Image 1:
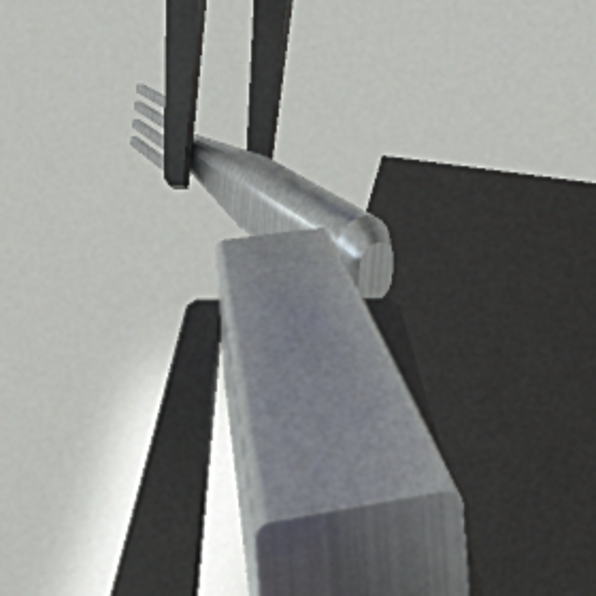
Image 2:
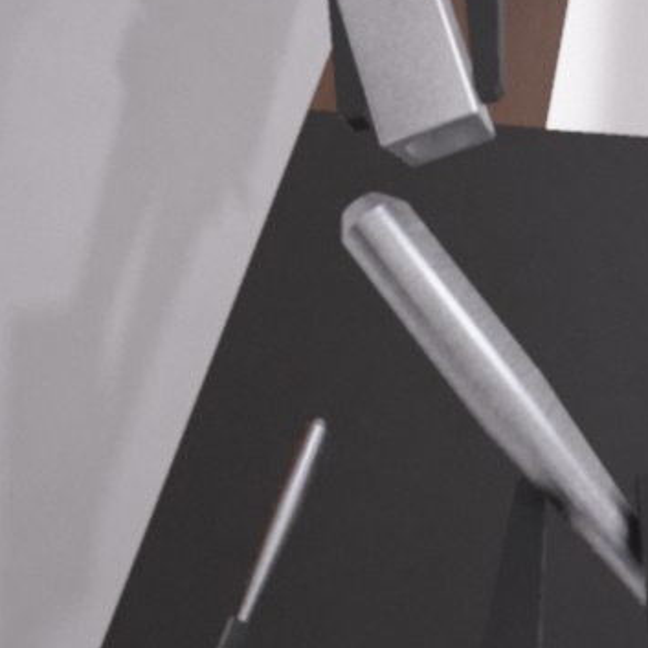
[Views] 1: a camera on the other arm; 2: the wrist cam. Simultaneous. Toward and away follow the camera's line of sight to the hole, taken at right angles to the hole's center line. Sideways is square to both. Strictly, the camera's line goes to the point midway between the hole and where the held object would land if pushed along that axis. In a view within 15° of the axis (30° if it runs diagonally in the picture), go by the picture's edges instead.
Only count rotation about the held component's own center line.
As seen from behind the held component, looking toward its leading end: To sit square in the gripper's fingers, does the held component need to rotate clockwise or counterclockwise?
Clockwise
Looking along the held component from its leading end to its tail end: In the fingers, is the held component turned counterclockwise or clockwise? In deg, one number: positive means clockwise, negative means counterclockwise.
10.7
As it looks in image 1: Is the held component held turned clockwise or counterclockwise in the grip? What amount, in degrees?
10.7° clockwise
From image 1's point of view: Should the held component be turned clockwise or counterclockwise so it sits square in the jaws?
Counterclockwise
